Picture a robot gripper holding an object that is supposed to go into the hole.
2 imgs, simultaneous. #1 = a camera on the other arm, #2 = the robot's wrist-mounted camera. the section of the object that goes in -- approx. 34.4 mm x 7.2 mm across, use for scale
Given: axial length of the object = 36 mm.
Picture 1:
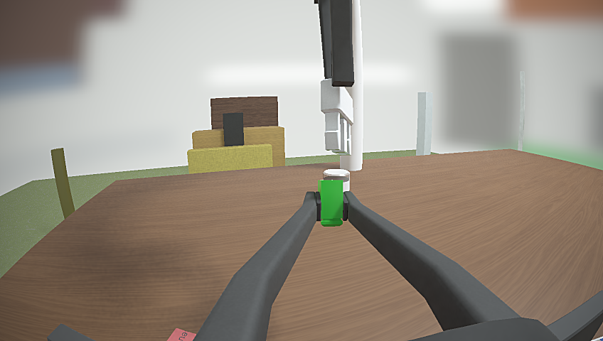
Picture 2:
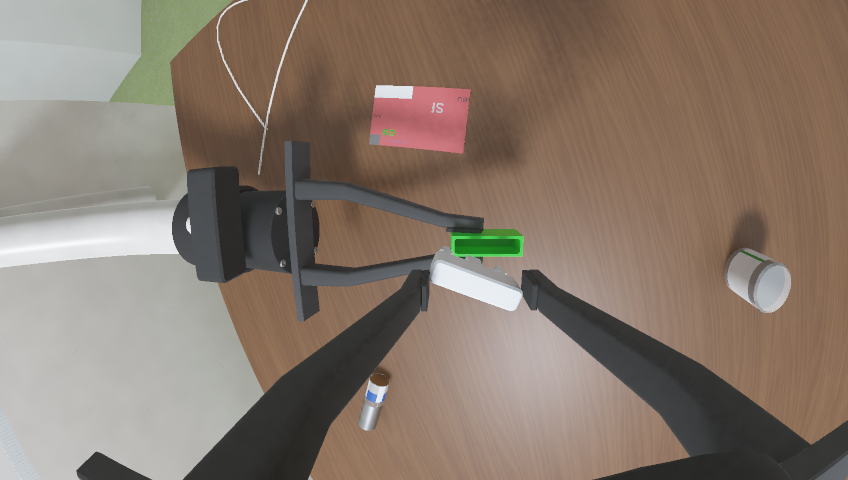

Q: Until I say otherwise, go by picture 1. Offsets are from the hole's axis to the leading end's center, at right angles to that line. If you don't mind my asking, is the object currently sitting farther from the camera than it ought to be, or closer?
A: closer

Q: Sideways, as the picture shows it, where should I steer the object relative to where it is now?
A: Further left
